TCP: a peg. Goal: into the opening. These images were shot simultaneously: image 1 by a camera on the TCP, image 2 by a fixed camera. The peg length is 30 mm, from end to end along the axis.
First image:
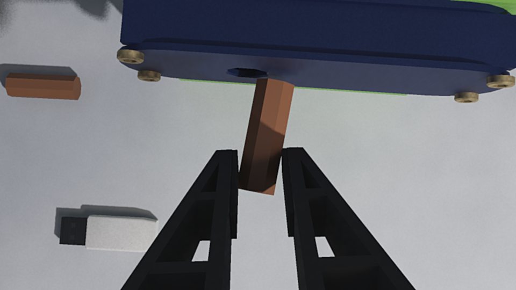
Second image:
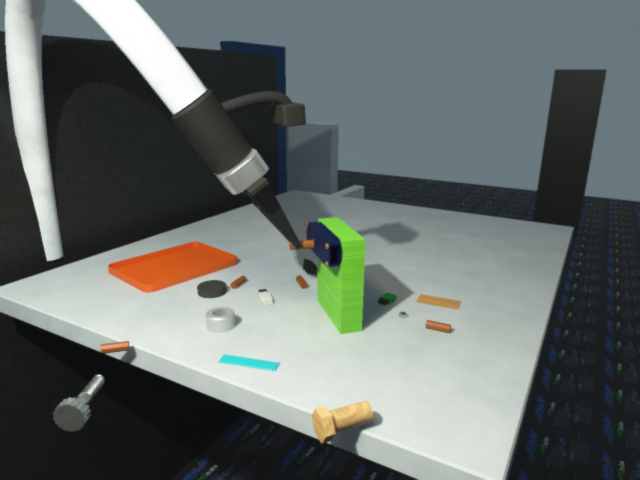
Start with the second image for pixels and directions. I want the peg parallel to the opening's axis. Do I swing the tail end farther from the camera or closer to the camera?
closer
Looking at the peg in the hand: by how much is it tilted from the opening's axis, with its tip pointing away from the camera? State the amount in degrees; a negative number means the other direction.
-7
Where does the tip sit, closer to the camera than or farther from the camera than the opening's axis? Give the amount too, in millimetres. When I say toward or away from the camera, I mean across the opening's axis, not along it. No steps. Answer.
closer, 7.3 mm
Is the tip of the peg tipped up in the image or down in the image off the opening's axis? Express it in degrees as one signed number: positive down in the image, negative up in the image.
+1
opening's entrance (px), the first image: (246, 73)
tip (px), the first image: (275, 83)
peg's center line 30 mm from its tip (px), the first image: (255, 191)
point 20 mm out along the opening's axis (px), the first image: (241, 145)
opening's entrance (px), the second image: (313, 241)
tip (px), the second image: (313, 244)
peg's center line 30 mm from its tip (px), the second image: (290, 245)
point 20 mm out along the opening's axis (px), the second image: (298, 242)
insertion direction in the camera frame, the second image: [0.96, -0.08, 0.27]
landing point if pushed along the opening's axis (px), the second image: (314, 243)
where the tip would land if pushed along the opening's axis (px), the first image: (276, 75)
